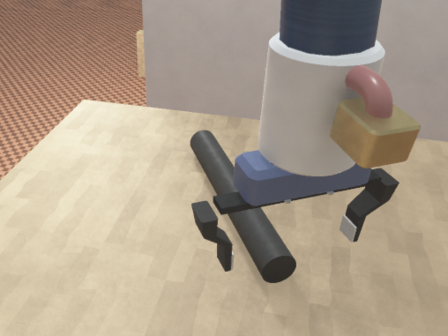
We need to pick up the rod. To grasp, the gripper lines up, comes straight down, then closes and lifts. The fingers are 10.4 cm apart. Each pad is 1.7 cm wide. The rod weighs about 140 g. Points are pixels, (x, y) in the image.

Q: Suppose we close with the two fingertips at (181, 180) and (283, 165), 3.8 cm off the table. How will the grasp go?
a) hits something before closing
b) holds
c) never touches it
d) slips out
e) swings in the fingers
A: c
